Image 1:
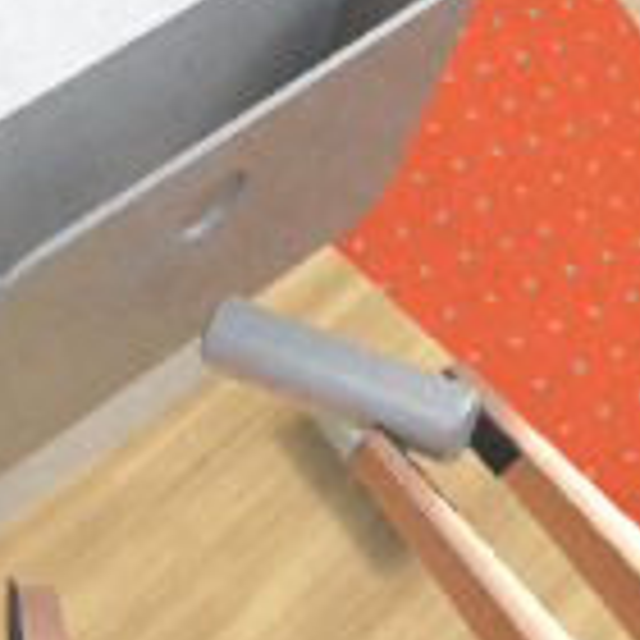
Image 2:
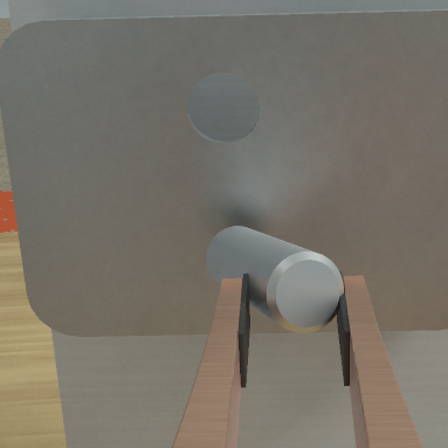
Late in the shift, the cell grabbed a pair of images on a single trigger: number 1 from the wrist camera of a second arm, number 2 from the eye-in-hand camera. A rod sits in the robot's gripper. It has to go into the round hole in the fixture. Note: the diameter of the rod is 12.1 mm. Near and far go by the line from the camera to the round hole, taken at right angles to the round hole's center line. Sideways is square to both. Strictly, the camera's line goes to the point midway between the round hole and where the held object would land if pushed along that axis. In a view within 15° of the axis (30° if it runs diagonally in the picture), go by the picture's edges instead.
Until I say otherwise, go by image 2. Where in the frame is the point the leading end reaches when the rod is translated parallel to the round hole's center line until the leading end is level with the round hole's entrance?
(237, 240)

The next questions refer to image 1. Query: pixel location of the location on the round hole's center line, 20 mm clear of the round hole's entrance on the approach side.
(307, 306)

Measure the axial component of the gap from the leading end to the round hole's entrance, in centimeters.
0.71 cm

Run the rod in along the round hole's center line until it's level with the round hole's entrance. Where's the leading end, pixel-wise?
(185, 298)

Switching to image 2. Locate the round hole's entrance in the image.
(223, 108)

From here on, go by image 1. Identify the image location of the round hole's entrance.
(210, 205)

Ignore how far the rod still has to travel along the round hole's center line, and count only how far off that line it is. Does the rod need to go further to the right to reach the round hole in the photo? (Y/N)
Y

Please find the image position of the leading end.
(215, 330)

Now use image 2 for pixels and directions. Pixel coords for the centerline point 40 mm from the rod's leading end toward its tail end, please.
(303, 291)

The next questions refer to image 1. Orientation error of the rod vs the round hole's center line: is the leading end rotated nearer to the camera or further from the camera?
Further

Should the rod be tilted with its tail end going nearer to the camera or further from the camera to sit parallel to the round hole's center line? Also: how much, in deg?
Further, 7°

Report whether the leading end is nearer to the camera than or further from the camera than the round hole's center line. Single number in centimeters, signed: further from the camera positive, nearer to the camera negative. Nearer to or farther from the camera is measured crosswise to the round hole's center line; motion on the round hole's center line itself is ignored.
2.50

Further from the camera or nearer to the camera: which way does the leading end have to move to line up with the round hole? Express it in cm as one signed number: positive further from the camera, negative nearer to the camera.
-2.50

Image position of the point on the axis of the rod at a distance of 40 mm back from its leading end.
(453, 424)

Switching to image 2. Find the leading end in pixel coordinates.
(235, 256)

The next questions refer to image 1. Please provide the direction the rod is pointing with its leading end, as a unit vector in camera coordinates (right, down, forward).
[-0.80, -0.35, 0.49]

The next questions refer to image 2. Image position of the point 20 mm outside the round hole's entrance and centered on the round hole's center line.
(215, 142)
